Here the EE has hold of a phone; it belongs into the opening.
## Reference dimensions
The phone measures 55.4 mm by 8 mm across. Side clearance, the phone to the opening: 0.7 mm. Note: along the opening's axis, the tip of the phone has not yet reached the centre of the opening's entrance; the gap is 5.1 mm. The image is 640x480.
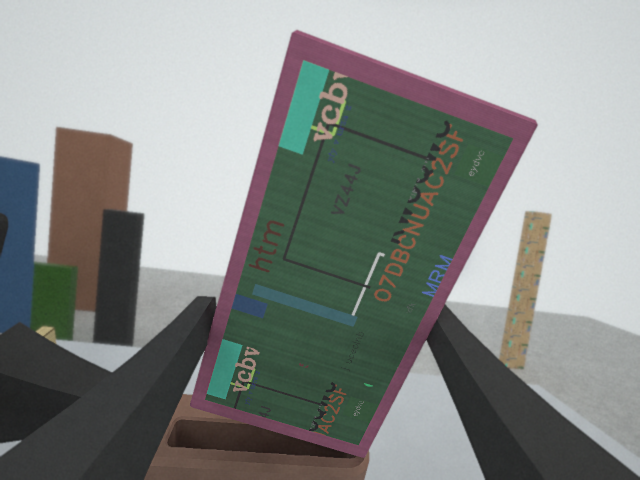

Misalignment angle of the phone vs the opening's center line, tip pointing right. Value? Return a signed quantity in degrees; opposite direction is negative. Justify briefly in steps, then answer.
Tip at (280, 423)
50 mm back along its center line: (334, 286)
If it were straight, that would be at (299, 279)
The difference has a component of 35.1 px right
At about 3.8 px/mm, that's 35.1 / 3.8 = 9.2 mm
Its rear end leans asin(9.2 / 50) = 11° that way, so its tip points left
Answer: -11
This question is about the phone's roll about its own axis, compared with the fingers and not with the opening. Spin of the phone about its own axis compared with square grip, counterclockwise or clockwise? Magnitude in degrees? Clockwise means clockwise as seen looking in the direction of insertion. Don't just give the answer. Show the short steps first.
Across its tip, its midline runs from (196, 399) to (361, 448)
Square in the fingers, that would run from (195, 401) to (361, 445)
So it's rolled about 2° clockwise
Answer: Clockwise, 2°
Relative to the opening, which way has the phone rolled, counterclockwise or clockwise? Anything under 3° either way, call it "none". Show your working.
Across its tip, its midline runs from (196, 399) to (361, 448)
Matched to the opening, that would run from (193, 405) to (360, 441)
So it's rolled about 5° clockwise
Answer: Clockwise
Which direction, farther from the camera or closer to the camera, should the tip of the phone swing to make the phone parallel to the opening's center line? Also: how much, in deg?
0°
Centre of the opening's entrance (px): (264, 436)
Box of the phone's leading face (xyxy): [191, 391, 362, 457]
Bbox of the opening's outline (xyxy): [165, 417, 356, 457]
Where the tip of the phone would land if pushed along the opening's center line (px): (278, 436)
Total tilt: 11°
